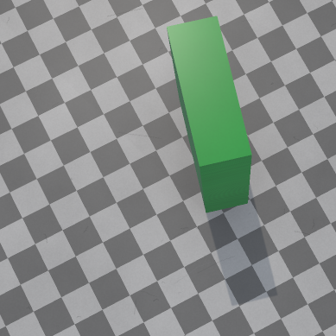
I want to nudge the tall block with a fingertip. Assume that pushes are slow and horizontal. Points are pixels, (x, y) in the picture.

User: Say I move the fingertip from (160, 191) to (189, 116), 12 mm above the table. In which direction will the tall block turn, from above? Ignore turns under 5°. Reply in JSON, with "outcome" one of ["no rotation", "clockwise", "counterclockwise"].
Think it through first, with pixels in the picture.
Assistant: In the picture, it goes mostly up.
The center of mass is at (211, 123). Projected to the push's height, it's at (212, 143).
The push's line passes left of the center of mass.
Pushing up, left of the center of mass, turns it clockwise.
Answer: {"outcome": "clockwise"}
